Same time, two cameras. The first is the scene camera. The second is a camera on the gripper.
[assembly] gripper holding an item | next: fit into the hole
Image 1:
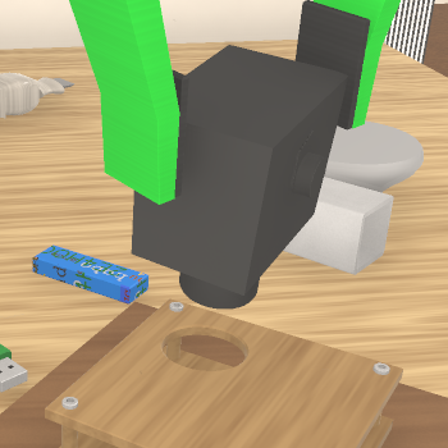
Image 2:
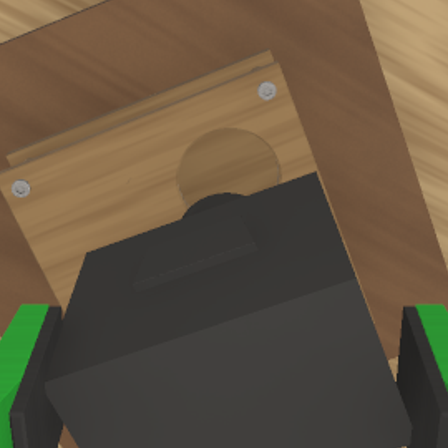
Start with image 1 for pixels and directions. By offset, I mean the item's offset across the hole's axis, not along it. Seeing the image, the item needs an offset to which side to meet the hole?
The left
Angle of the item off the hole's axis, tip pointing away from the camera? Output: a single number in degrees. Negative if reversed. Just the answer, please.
7
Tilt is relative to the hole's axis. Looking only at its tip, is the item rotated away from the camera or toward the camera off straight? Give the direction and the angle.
Away from the camera, 7°
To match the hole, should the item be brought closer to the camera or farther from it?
Farther
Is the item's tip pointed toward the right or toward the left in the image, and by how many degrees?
Toward the left, 3°
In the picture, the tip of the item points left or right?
left
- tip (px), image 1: (217, 287)
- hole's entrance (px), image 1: (204, 346)
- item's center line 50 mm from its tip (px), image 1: (240, 143)
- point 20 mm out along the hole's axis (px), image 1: (208, 293)
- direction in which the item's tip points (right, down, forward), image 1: [-0.03, 0.83, 0.55]
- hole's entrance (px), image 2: (229, 179)
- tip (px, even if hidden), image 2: (226, 234)
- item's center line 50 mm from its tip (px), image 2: (231, 358)
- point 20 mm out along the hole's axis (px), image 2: (234, 204)
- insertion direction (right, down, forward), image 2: [-0.08, -0.33, 0.94]
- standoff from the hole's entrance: 25.6 mm
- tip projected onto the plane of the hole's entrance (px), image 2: (219, 199)
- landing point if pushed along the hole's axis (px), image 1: (211, 357)
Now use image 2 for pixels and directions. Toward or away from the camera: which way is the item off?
Away from the camera
